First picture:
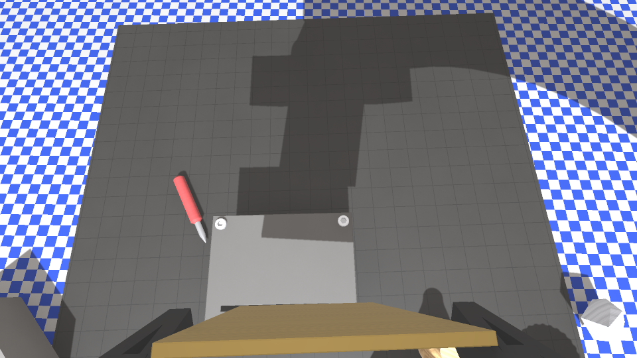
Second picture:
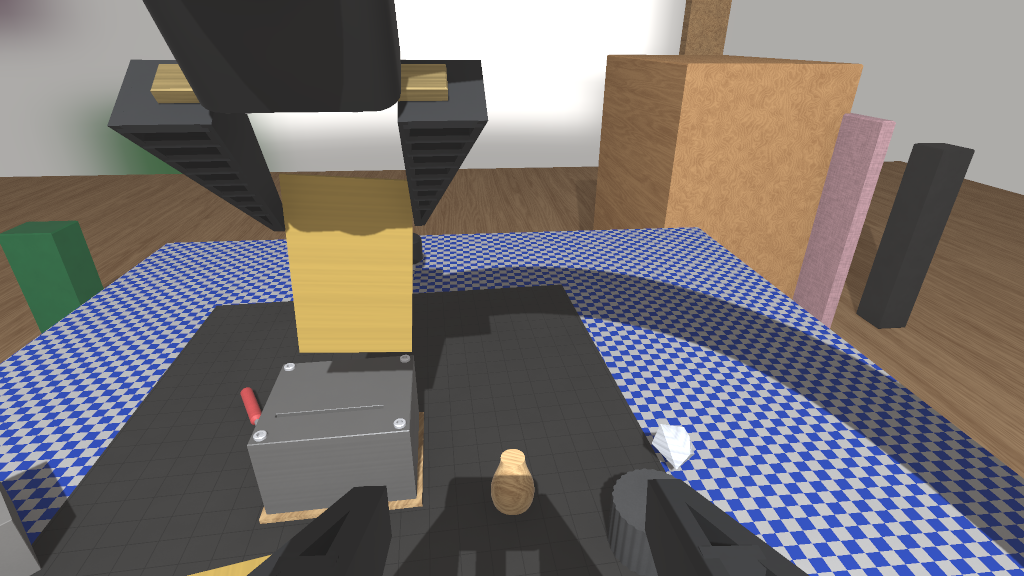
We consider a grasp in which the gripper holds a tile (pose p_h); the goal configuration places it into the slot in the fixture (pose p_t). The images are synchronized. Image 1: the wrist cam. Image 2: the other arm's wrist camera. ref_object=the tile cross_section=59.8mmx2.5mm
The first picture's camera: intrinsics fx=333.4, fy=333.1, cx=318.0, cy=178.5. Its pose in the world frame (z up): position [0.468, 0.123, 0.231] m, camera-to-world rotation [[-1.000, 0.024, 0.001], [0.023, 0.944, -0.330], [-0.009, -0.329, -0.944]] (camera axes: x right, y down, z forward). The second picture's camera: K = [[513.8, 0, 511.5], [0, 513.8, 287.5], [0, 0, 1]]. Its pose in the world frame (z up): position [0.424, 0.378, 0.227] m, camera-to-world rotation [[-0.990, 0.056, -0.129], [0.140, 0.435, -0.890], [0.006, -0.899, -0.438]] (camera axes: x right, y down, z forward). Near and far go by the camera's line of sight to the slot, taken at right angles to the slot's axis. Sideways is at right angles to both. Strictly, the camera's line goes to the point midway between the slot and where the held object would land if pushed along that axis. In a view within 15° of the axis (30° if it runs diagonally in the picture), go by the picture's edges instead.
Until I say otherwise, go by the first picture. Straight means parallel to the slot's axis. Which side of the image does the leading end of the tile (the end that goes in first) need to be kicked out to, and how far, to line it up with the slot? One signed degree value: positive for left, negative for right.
-5°
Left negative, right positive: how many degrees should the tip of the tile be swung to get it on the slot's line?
5°
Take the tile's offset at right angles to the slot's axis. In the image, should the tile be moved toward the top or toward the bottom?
Bottom
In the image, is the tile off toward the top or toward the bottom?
Top
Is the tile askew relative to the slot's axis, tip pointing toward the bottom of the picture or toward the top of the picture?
up
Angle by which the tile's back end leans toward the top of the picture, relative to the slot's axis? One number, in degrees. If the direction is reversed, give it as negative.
-2
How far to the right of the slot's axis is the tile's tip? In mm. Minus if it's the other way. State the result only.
+19.9
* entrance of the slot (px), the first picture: (274, 307)
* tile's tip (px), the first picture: (307, 307)
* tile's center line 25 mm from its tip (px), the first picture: (310, 311)
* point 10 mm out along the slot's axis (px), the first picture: (272, 307)
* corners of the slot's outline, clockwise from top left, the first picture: (220, 305), (328, 303), (328, 308), (220, 311)
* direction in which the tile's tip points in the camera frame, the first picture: [-0.07, 0.30, 0.95]
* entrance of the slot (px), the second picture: (329, 411)
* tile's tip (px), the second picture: (357, 351)
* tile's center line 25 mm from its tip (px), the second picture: (354, 312)
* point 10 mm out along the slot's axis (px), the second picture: (327, 397)
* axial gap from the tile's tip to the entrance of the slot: 38.8 mm
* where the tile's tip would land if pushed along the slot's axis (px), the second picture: (365, 407)
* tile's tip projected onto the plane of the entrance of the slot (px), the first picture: (310, 304)
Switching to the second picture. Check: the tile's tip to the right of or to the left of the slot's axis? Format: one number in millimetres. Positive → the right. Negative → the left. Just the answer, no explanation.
+19.6
